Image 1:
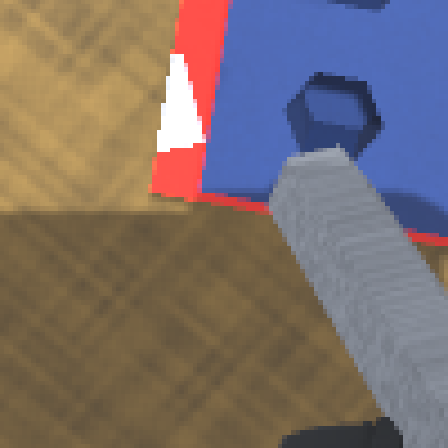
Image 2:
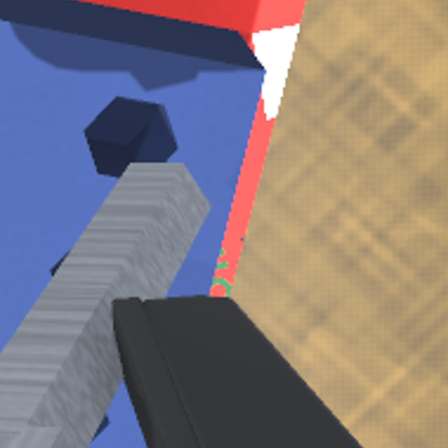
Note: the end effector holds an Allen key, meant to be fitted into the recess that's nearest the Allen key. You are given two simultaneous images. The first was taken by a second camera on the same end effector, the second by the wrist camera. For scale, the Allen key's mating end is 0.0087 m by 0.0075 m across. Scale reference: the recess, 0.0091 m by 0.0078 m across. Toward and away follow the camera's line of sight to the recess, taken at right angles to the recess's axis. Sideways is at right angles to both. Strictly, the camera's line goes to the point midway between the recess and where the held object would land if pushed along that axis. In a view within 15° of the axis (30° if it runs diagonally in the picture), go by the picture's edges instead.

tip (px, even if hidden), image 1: (317, 191)
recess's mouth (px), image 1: (333, 118)
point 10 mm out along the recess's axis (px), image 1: (322, 153)
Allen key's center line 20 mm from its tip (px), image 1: (382, 295)
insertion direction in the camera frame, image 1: [0.04, -0.21, 0.98]
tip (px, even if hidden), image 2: (160, 203)
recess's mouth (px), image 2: (131, 139)
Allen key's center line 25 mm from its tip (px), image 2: (104, 298)
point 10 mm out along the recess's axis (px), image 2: (148, 177)
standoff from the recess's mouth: 1.80 cm
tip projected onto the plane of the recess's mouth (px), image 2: (127, 133)
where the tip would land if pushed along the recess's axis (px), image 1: (338, 124)
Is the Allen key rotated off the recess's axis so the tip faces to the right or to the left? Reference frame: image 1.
left
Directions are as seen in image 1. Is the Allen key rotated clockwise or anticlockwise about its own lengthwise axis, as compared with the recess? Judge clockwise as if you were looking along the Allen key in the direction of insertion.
anticlockwise
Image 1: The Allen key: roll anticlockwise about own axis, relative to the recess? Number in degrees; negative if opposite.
17
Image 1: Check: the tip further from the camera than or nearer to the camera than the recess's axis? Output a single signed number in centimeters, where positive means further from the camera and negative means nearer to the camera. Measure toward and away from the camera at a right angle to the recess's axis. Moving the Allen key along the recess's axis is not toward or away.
0.05
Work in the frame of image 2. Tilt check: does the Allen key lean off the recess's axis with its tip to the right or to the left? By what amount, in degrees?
right, 15°
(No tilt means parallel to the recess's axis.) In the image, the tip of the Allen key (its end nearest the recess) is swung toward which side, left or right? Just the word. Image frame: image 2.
right
